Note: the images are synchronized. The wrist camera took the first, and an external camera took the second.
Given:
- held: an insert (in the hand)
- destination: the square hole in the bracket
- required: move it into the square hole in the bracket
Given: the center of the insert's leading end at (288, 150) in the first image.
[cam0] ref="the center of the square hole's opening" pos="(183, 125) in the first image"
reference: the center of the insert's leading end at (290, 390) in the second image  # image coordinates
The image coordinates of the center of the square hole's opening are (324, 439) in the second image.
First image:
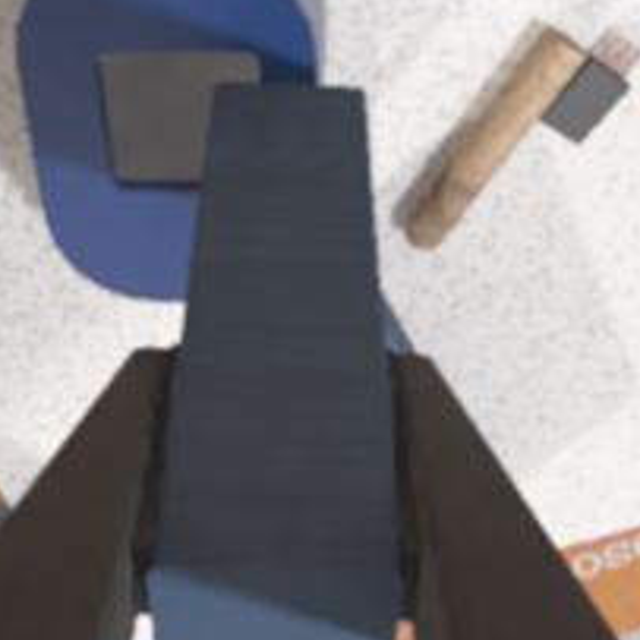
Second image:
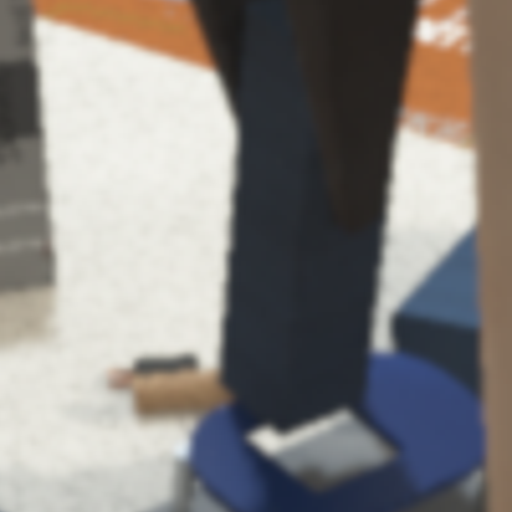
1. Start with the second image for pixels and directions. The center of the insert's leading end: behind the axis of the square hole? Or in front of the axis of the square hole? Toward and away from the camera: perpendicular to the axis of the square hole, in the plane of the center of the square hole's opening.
Behind
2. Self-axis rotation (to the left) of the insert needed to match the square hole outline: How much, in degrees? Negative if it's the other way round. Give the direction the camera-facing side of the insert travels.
-2
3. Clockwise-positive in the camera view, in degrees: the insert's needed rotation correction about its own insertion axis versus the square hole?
-2°
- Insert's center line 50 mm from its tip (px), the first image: (282, 350)
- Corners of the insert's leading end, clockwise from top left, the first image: (213, 81), (367, 86), (357, 213), (215, 208)
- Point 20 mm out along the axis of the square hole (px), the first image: (171, 193)
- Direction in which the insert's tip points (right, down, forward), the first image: [0.00, -0.62, 0.79]
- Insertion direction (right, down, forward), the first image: [0.00, -0.62, 0.79]
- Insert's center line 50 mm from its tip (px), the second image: (309, 203)
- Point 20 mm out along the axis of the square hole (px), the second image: (332, 366)
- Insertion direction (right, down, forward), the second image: [-0.05, 0.75, 0.66]
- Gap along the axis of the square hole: 0 mm
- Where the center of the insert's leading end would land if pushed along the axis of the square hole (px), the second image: (290, 390)
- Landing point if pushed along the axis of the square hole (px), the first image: (288, 149)
